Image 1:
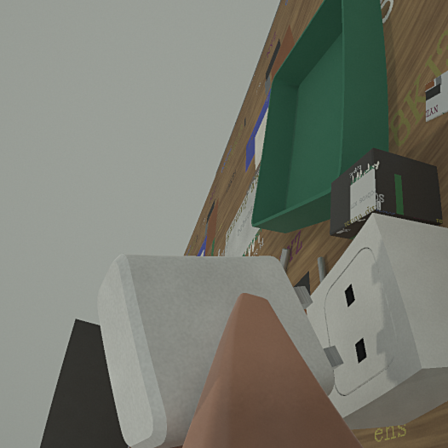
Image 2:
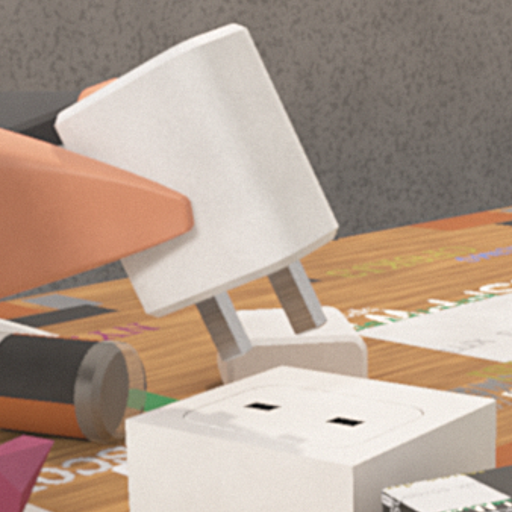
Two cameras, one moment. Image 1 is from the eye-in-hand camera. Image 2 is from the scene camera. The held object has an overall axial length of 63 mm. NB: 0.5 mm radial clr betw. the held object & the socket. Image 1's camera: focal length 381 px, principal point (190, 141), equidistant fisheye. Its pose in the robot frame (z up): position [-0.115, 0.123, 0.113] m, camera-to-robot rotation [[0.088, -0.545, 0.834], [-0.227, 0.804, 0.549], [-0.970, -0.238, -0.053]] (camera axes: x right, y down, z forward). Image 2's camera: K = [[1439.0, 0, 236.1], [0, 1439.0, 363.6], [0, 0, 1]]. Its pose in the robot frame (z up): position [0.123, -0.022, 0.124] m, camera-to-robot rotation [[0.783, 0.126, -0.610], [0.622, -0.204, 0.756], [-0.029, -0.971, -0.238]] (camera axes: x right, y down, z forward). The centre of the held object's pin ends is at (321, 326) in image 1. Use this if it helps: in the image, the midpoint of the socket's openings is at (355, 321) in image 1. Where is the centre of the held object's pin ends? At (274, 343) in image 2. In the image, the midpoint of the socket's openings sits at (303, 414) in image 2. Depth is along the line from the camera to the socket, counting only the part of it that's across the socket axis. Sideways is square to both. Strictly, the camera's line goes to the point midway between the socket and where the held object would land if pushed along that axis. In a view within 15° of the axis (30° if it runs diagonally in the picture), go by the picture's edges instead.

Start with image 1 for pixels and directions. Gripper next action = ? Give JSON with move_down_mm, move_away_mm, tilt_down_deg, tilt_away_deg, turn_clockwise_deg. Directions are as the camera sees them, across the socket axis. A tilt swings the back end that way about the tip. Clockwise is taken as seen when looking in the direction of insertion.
{"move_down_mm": -2.4, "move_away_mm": 5.2, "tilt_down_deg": -12, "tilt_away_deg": 21, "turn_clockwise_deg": 0}
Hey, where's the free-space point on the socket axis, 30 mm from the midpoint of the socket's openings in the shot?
(273, 313)
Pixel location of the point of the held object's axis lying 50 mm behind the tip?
(171, 350)
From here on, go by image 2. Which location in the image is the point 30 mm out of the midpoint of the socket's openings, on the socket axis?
(300, 275)
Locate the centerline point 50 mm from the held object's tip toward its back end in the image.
(171, 127)
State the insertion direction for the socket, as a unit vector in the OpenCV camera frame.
[0.03, 0.97, 0.24]
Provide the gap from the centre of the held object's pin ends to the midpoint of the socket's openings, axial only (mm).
16 mm
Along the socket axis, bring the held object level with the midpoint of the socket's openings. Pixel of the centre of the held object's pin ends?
(276, 414)
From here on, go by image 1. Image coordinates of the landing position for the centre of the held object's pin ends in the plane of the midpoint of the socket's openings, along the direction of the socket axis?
(362, 329)
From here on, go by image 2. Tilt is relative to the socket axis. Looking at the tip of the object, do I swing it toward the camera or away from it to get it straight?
Away
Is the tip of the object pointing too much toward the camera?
Yes
